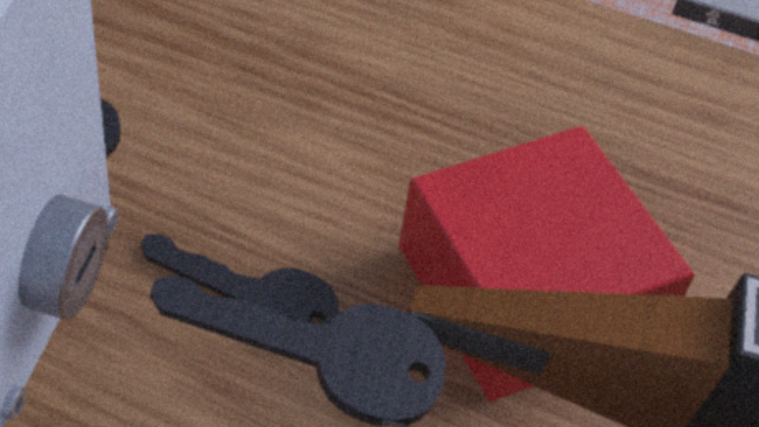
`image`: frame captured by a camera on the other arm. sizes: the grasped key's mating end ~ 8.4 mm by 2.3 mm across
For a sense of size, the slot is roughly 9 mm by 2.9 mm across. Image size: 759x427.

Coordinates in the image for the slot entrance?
x=85, y=263
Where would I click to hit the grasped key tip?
x=152, y=287
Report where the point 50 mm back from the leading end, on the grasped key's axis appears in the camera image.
x=420, y=377
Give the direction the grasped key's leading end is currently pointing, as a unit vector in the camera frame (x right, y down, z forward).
[-0.95, -0.30, 0.12]
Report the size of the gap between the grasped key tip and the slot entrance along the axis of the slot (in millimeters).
13.7 mm
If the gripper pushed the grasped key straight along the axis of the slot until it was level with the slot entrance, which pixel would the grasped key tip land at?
x=83, y=266
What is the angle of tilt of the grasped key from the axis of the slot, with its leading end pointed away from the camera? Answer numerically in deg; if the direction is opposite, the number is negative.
-7
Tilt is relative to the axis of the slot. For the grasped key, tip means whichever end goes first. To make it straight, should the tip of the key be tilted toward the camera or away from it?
The tip should be tilted 7° away from the camera.
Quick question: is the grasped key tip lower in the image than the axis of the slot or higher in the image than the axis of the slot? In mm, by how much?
Lower, 0.6 mm
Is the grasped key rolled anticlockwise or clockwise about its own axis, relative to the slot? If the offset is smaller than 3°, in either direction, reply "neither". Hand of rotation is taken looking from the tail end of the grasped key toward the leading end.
neither
